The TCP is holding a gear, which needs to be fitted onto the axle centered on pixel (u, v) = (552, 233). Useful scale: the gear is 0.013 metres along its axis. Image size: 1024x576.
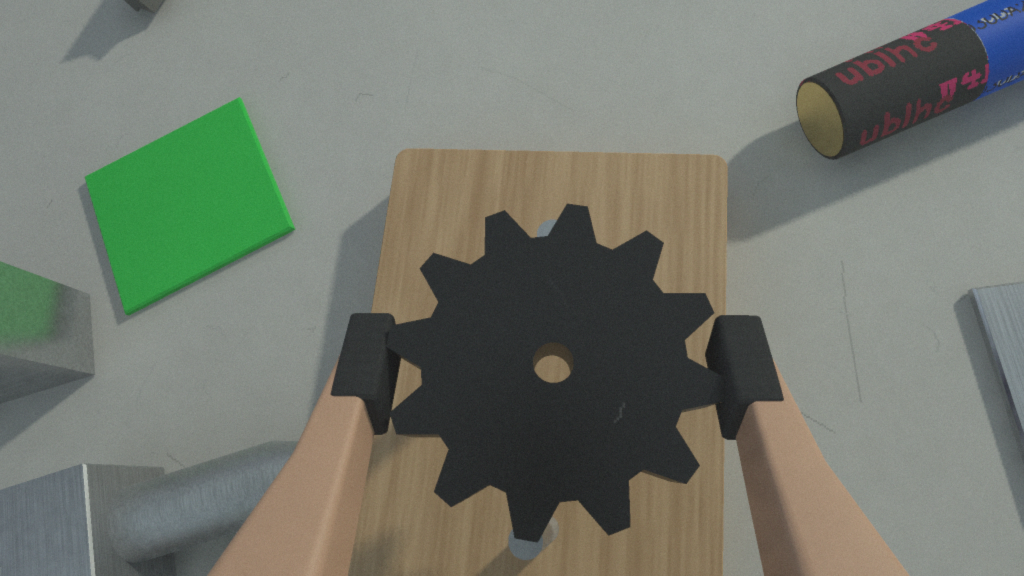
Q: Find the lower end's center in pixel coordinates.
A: (552, 373)
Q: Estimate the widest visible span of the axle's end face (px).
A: 31 px
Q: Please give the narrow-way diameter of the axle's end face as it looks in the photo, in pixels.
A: 29 px
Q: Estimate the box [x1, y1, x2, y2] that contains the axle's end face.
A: [536, 219, 567, 248]
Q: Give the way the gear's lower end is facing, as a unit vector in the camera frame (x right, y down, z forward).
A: [0.04, 0.25, 0.97]
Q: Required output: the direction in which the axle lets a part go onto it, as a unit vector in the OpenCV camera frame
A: [0.14, 0.28, 0.95]
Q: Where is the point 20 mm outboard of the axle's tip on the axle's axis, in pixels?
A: (541, 187)
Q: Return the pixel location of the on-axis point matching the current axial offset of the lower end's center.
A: (549, 222)
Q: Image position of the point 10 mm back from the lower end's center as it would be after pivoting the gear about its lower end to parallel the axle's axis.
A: (546, 362)
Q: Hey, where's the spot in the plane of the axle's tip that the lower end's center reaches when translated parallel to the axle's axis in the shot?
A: (554, 378)
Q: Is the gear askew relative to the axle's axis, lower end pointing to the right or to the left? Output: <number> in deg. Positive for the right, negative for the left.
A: -5
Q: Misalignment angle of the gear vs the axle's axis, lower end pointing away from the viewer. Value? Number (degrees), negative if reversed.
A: 3
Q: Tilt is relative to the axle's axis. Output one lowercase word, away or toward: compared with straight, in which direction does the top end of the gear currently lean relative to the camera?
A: toward
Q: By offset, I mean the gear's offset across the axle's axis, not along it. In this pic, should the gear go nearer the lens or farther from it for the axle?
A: Farther
